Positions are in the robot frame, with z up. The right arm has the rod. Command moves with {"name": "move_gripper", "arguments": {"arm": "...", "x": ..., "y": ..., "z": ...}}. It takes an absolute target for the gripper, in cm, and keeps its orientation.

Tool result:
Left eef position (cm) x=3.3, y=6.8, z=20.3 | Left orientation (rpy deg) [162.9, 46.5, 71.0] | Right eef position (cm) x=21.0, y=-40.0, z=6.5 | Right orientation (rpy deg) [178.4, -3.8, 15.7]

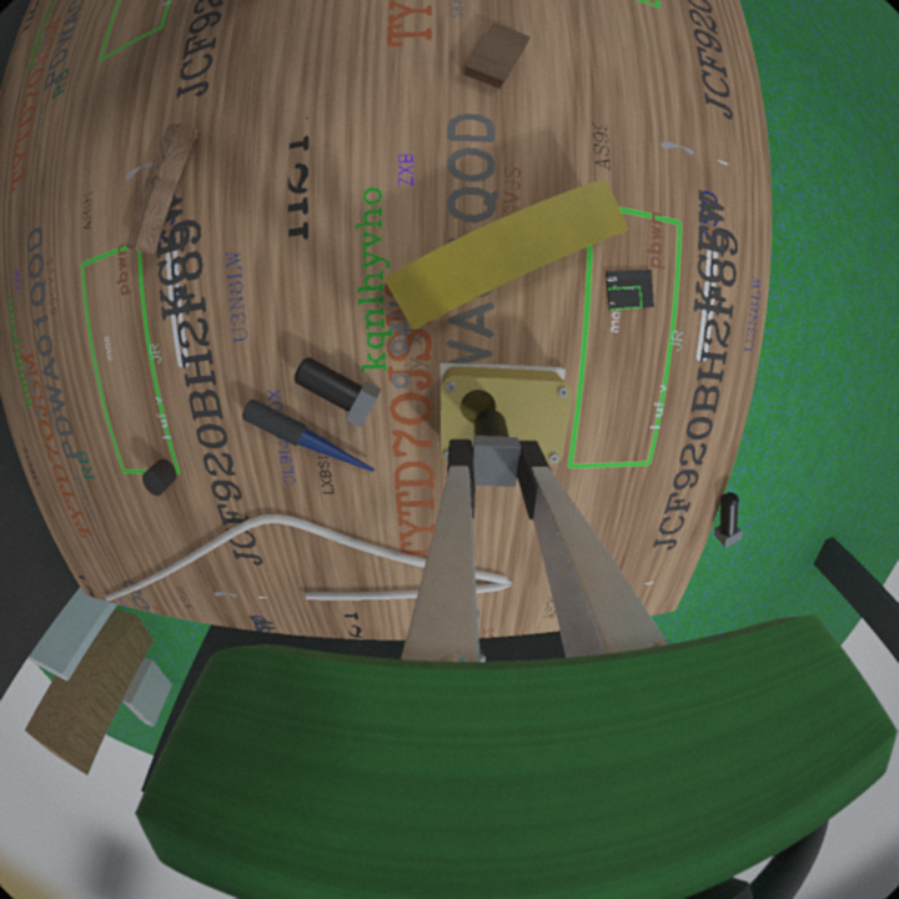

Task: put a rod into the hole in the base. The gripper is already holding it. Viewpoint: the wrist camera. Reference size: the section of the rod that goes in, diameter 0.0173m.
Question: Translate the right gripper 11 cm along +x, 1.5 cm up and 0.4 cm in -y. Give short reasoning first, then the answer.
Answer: Now at x=21.0, y=-40.0, z=6.5
Move by x=11.0, y=-0.4, z=1.5
x: 21.0 + 11.0 = 32.0
y: -40.0 - 0.4 = -40.4
z: 6.5 + 1.5 = 8.0
Answer: {"name": "move_gripper", "arguments": {"arm": "right", "x": 32.0, "y": -40.4, "z": 8.0}}
